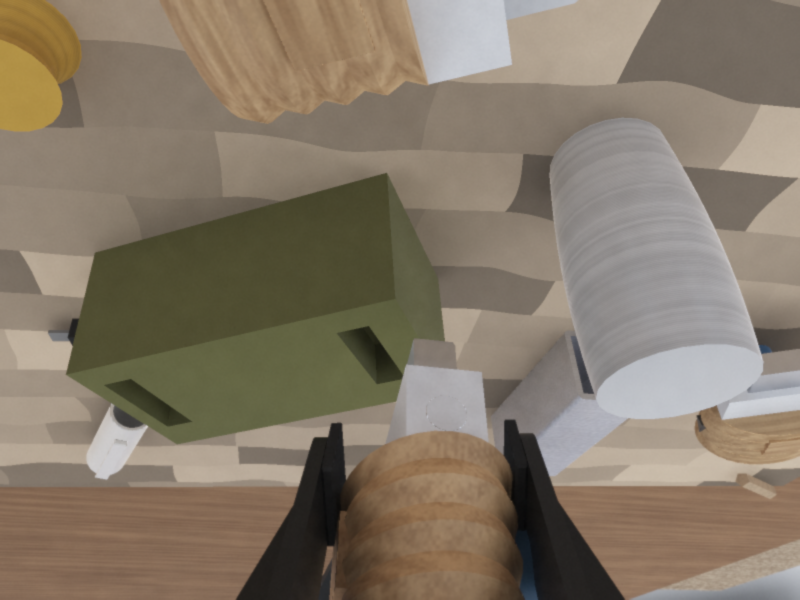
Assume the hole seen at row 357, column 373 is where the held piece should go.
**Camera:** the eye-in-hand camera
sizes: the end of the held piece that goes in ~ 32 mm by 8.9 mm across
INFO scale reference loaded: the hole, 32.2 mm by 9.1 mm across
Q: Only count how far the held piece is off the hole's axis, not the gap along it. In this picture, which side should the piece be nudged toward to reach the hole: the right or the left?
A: It should be nudged toward the left.

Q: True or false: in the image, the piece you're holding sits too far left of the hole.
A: False

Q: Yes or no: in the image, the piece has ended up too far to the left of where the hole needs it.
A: No

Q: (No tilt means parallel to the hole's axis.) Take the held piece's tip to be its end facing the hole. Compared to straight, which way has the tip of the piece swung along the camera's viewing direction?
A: Away from the camera

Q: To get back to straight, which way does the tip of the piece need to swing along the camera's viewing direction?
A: Toward the camera

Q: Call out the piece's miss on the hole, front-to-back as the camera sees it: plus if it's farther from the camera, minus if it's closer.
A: -28.8 mm

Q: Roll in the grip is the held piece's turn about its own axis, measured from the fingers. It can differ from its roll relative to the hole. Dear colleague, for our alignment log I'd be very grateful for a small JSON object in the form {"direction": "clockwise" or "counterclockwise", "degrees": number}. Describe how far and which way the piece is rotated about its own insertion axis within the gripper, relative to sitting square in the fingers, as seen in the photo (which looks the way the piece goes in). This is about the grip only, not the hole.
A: {"direction": "clockwise", "degrees": 11}

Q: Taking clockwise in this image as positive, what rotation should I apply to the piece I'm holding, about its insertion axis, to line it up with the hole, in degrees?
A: -27°

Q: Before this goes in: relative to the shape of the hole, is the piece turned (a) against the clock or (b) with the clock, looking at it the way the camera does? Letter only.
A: b

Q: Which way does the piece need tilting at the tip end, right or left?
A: Left

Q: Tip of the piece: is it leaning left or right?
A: Right.

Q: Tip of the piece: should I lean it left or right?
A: Left.
